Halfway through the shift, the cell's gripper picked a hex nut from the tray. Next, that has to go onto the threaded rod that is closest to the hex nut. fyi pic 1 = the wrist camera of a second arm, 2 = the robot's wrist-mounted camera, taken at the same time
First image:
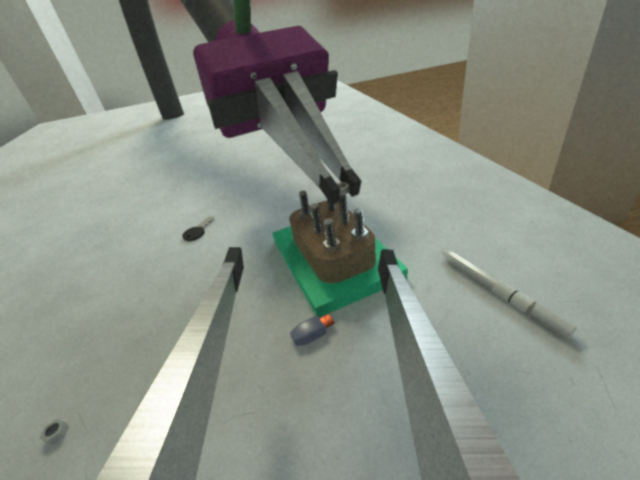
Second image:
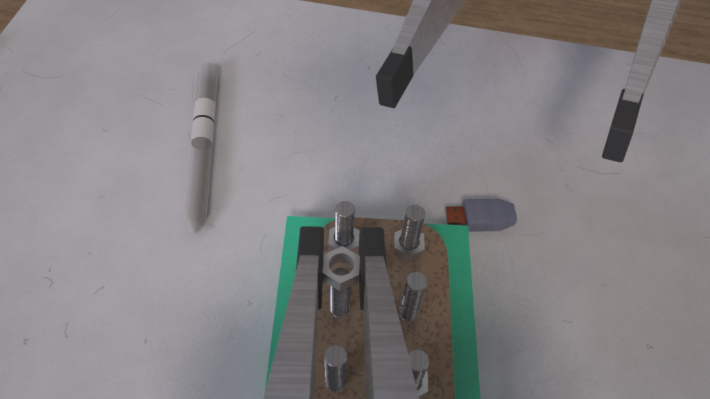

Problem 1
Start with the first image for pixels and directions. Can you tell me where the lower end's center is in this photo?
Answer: (341, 192)

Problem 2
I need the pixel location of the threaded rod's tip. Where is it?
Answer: (342, 196)

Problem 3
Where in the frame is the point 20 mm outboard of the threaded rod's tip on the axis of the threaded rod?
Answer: (339, 169)

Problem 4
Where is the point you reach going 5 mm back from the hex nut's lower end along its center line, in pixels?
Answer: (340, 185)

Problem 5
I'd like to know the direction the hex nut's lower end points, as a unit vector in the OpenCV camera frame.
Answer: [0.13, 0.80, 0.58]

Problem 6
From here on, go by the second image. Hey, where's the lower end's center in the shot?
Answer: (341, 273)

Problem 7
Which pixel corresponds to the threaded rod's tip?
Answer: (340, 276)

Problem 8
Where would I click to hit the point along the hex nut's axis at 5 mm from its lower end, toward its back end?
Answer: (341, 264)

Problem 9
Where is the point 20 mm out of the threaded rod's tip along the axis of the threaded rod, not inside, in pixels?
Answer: (342, 240)

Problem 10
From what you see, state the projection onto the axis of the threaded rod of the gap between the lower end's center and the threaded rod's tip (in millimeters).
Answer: 2.7

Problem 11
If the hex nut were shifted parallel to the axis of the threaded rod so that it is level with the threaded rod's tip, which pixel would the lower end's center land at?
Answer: (340, 277)

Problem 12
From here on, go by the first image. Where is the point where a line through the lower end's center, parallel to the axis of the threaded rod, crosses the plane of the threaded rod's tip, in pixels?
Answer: (341, 195)

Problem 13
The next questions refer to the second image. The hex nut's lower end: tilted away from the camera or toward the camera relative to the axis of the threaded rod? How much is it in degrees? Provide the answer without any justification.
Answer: 0 degrees
